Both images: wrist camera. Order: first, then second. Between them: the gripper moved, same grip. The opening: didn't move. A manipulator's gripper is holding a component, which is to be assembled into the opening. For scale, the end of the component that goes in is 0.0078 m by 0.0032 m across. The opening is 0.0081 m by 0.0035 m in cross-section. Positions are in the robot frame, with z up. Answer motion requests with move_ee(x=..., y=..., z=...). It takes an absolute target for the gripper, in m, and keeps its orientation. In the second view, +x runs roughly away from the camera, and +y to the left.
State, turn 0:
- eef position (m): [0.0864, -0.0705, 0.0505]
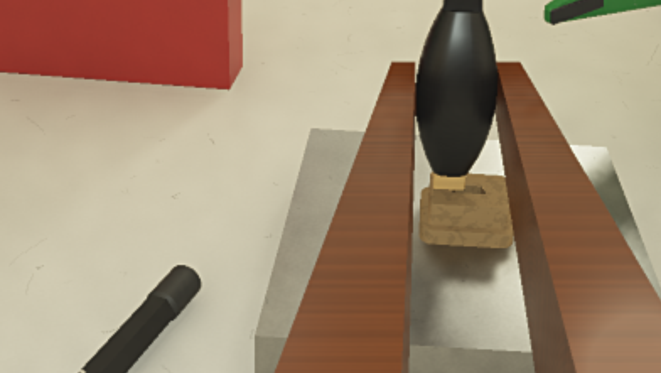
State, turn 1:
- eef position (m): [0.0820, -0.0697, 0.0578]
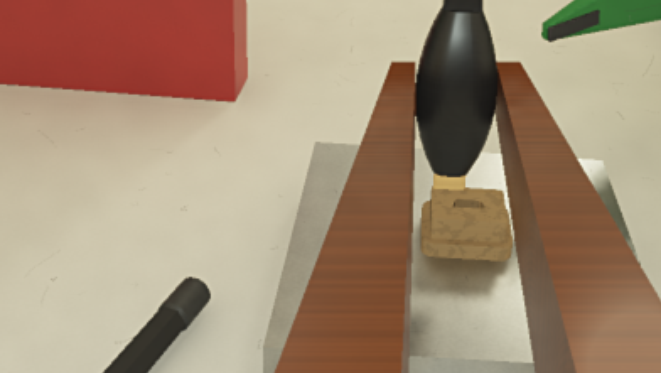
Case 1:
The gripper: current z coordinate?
0.0578 m

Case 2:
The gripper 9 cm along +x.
move_ee(x=0.1720, y=-0.0697, z=0.0578)

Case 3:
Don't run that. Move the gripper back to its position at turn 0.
move_ee(x=0.0864, y=-0.0705, z=0.0505)
